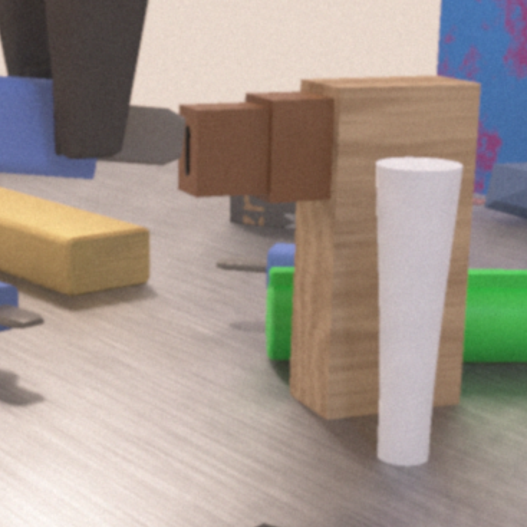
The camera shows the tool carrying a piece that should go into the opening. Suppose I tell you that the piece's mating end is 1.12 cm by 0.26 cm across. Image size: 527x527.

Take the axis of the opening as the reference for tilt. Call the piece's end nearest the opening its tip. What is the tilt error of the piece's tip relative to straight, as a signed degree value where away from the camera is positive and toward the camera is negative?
-7°
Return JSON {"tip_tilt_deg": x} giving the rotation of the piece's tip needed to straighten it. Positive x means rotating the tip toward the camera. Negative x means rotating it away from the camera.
{"tip_tilt_deg": -7}
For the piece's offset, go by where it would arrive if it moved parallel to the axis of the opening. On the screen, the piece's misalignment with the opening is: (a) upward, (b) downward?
(a) upward
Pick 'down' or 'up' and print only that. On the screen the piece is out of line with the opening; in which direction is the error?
up
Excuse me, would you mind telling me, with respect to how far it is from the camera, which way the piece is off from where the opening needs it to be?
Too near the camera
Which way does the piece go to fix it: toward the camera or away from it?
Away from the camera, 66.9 mm.
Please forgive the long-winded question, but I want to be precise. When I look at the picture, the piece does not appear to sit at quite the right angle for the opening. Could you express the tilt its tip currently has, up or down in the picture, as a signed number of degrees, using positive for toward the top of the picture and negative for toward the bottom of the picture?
-7°
